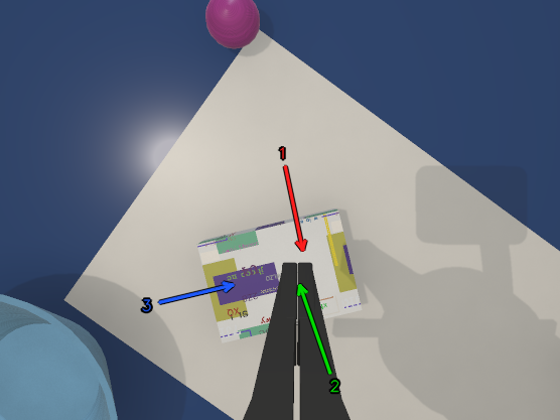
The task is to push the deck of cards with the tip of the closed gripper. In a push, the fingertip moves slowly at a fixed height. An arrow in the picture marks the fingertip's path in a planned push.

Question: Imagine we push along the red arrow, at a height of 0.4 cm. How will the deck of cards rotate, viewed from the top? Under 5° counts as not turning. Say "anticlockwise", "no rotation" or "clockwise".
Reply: clockwise

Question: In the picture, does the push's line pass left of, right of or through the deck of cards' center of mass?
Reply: Right of it

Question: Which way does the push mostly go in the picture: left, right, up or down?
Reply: down
